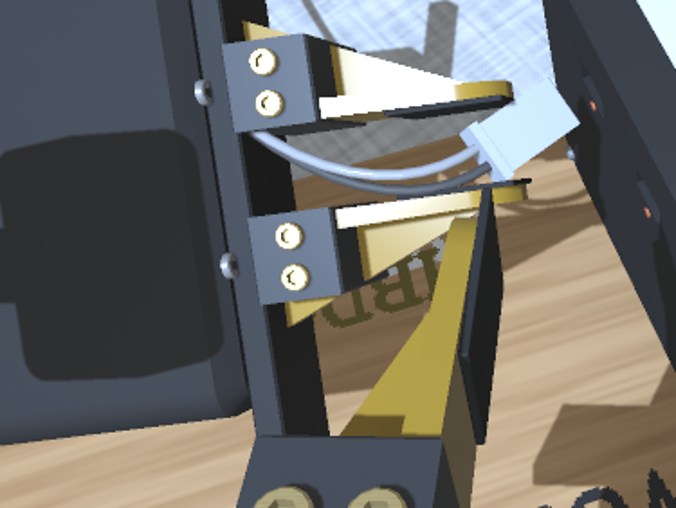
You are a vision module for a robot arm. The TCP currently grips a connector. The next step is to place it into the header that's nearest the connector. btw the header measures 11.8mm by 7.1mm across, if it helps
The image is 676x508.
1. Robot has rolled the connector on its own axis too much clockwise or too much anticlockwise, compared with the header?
clockwise

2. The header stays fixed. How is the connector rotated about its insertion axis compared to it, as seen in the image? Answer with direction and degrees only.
clockwise 30 degrees

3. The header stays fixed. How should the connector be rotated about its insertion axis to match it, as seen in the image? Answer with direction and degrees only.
counterclockwise 30 degrees

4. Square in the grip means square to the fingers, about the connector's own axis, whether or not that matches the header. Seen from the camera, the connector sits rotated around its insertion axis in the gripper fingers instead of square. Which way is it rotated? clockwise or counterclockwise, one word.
counterclockwise

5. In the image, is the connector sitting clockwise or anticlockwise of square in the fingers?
anticlockwise

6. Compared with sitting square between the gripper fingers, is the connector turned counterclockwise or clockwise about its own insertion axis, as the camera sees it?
Counterclockwise

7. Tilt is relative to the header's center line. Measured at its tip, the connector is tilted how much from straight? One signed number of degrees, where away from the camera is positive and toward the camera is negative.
+17°

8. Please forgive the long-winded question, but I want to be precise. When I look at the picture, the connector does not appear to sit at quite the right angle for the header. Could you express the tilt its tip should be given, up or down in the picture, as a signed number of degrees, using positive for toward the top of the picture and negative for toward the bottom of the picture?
-13°
